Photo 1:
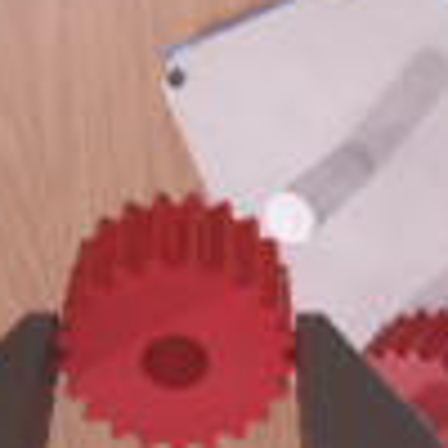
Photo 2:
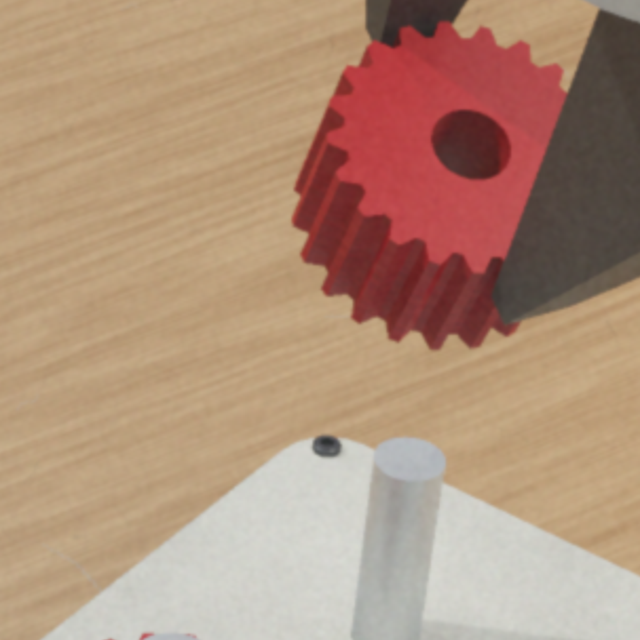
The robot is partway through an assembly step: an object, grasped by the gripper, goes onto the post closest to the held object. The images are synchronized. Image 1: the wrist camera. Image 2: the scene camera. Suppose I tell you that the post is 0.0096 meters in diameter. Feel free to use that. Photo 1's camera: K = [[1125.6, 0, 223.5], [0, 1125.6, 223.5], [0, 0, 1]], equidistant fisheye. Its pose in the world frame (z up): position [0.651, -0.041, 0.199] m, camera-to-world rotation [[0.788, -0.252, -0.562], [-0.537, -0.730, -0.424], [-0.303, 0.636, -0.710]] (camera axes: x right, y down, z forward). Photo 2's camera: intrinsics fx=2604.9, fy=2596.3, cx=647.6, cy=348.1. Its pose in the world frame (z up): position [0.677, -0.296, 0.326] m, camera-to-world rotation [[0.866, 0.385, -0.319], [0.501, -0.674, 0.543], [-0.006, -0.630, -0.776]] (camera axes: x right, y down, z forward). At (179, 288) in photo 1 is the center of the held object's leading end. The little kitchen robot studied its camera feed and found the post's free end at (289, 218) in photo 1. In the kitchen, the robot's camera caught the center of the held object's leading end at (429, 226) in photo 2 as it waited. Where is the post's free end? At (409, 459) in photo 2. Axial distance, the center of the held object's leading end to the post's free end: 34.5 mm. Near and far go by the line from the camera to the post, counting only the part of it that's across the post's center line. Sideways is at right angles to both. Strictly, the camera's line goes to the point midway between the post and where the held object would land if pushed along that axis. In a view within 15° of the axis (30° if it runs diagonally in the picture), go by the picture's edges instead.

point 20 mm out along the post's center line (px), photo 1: (240, 260)
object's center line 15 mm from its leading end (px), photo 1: (176, 342)
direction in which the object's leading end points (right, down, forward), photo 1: [0.00, -0.49, 0.87]
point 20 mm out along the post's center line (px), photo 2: (426, 335)
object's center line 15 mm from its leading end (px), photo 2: (460, 166)
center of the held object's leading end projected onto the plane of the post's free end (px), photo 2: (400, 443)
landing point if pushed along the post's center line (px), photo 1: (272, 212)
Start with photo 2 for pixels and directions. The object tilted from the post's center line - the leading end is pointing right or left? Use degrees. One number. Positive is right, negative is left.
-11
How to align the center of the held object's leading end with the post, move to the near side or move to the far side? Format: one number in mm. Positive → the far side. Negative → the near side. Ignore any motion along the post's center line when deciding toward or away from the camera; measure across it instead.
-3.1
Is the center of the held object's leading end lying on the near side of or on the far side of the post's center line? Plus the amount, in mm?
3.1 mm to the far side
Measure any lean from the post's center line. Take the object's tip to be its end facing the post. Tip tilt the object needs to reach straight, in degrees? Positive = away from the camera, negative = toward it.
-26°
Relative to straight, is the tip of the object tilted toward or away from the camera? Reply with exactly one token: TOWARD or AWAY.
AWAY
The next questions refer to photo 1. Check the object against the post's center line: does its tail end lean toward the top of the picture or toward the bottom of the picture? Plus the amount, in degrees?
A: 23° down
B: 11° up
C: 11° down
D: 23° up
A
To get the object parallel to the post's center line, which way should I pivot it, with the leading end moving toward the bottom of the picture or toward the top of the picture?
down
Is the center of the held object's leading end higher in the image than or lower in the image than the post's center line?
higher
